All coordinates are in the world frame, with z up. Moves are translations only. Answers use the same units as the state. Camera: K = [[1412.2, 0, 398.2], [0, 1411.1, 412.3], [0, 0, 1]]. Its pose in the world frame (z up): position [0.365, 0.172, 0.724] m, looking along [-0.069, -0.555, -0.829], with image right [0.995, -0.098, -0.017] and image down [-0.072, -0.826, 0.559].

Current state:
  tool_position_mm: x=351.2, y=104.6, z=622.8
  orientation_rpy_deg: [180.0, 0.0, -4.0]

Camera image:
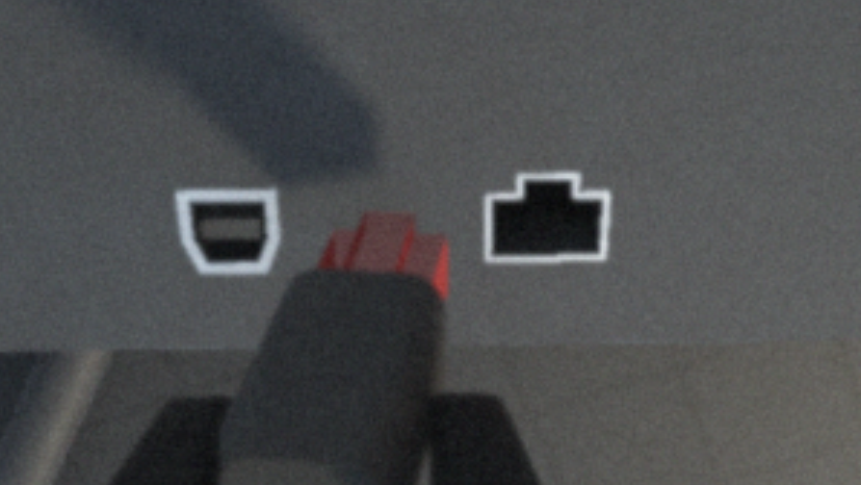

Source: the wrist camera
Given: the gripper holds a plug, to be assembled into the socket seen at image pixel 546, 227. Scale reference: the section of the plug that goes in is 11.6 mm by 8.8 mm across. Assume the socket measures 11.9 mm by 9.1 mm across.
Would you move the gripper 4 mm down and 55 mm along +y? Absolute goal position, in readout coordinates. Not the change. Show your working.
Now at x=351.2, y=104.6, z=622.8
Move by x=0.0, y=55.0, z=-4.0
x: 351.2 + 0.0 = 351.2
y: 104.6 + 55.0 = 159.6
z: 622.8 - 4.0 = 618.8
=> x=351.2, y=159.6, z=618.8
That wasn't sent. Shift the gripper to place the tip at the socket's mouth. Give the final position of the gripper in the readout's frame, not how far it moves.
x=367.6, y=102.9, z=614.9
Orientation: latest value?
[180.0, 0.0, -4.0]
